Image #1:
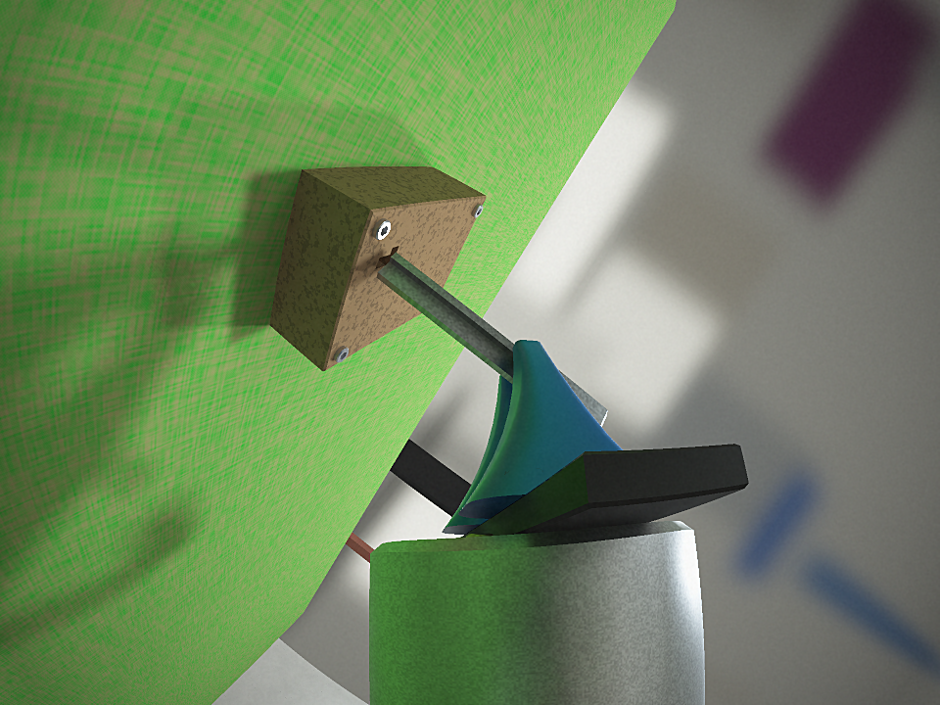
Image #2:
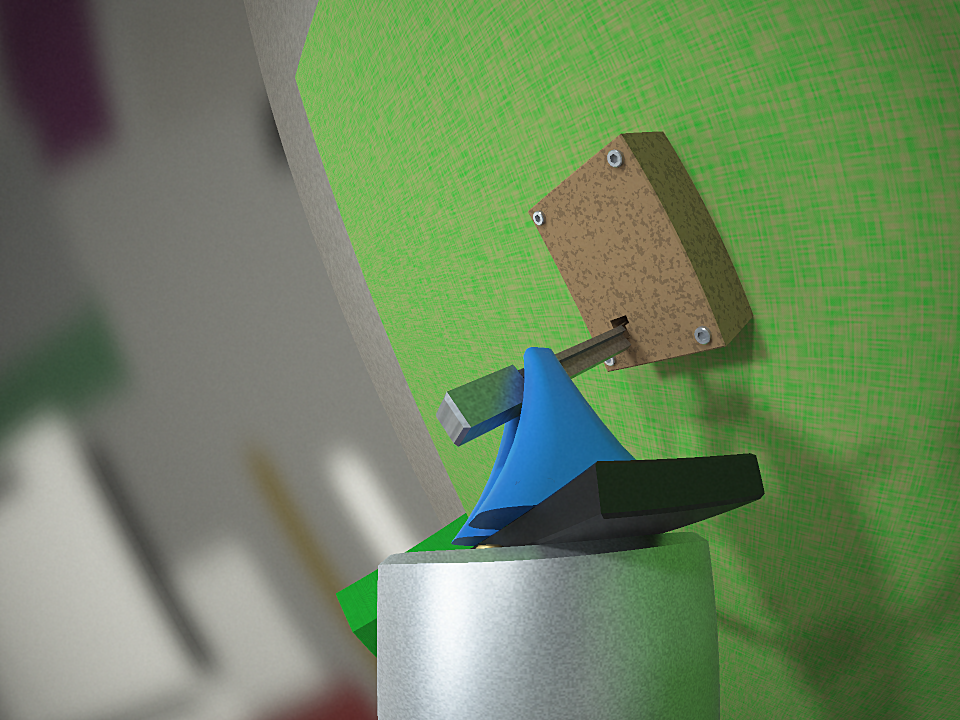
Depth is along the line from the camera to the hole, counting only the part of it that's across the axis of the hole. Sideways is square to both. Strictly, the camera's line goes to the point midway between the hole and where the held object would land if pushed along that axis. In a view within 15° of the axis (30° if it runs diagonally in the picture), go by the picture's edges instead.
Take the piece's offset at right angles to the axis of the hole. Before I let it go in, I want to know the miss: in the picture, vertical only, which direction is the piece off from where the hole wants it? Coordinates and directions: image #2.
Down
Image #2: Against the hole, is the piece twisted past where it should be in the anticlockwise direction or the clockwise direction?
anticlockwise
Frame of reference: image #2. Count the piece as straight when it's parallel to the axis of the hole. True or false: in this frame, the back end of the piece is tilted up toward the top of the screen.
True
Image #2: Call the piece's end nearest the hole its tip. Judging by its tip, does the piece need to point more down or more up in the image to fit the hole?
up
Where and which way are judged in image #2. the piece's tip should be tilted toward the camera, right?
yes
